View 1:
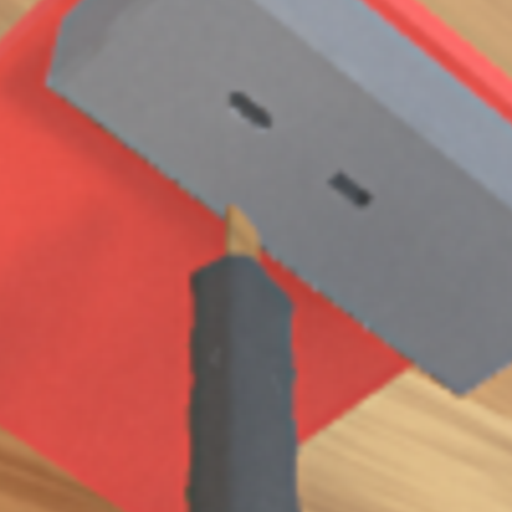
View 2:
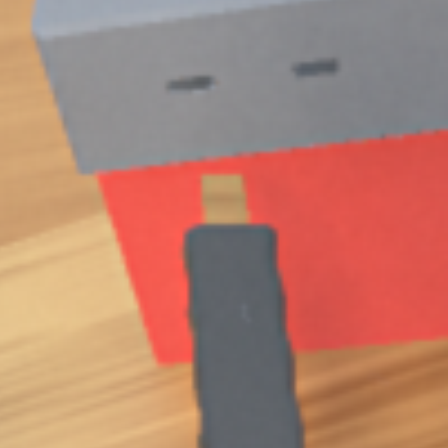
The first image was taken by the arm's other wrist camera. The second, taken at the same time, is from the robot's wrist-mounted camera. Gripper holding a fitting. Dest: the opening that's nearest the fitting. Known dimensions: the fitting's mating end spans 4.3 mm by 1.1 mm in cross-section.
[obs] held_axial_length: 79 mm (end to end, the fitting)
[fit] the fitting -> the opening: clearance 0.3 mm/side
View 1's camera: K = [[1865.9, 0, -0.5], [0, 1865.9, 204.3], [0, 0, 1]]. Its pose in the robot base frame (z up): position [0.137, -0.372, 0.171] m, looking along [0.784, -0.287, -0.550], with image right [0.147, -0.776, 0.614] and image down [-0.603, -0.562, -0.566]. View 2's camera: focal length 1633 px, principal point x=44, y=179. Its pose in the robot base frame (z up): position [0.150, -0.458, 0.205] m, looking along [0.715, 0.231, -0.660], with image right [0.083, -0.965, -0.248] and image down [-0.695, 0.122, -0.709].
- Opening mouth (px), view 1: x=249, y=110
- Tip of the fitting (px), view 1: x=241, y=220
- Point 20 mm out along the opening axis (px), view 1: x=238, y=245
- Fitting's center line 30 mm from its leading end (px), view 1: x=243, y=479
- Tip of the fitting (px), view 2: x=221, y=178
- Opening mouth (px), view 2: x=191, y=85
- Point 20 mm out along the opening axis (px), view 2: x=187, y=222
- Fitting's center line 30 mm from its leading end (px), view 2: x=248, y=416
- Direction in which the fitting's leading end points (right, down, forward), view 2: [0.00, -0.69, 0.72]
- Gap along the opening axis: 11.2 mm
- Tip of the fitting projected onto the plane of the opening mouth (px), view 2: x=222, y=104
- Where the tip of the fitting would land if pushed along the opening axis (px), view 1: x=246, y=147
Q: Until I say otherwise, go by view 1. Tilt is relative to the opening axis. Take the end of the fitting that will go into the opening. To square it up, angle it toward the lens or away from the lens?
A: Away from the lens
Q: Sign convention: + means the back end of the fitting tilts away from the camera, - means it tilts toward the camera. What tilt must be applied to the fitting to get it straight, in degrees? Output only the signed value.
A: -4
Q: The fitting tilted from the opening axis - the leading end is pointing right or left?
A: Left
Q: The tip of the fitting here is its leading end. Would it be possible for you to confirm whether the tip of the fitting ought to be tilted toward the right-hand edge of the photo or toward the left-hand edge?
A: It ought to be tilted toward the right-hand edge.
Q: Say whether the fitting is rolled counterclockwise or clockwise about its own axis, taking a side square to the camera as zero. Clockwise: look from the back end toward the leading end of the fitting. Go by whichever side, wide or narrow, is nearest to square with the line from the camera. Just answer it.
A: Counterclockwise
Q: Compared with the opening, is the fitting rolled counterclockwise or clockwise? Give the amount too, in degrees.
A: Hard to tell from this view: probably between 26° clockwise and 2° counterclockwise. I'd look again from closer, or from another side.
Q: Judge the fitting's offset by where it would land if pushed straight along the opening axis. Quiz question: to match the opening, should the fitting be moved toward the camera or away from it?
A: Toward it
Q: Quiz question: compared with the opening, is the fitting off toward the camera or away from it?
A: Away from it
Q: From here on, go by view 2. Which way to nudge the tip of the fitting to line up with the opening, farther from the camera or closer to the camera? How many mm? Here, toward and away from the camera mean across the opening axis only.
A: Closer, 2.6 mm
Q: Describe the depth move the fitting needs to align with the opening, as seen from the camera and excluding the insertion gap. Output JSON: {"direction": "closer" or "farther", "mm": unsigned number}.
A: {"direction": "closer", "mm": 2.6}
